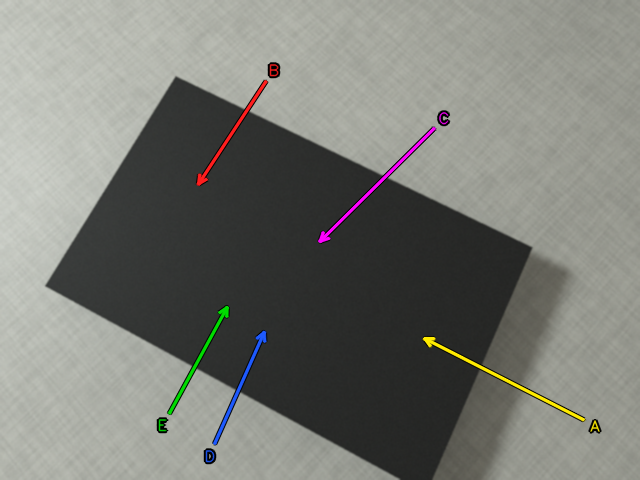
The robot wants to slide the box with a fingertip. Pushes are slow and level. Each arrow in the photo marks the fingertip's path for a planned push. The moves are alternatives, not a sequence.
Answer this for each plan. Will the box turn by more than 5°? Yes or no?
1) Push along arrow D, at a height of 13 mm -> No
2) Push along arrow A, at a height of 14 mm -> No
